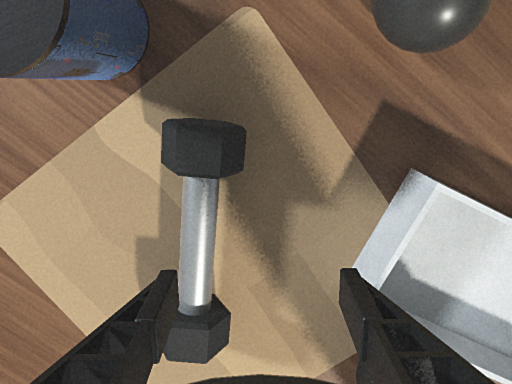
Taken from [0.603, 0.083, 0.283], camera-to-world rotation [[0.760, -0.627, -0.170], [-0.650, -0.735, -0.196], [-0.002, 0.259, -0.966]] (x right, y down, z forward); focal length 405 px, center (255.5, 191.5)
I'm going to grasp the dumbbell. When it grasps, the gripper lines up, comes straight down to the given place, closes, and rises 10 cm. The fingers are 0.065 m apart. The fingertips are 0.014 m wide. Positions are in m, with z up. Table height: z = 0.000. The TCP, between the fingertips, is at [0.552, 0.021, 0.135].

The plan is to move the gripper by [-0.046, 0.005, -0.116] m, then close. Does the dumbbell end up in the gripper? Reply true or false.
true

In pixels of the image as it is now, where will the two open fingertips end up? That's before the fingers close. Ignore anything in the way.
[156, 240] and [249, 239]

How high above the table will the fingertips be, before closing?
0.019 m
